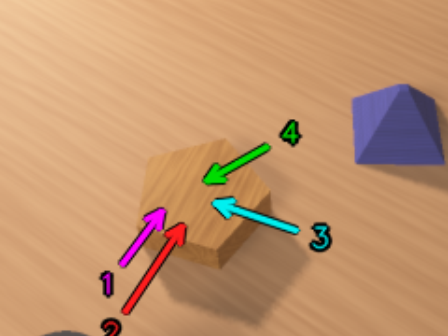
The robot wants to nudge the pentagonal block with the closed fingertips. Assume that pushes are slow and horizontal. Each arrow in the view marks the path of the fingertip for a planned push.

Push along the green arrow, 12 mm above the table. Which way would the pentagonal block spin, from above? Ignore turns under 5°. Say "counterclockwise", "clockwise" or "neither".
counterclockwise
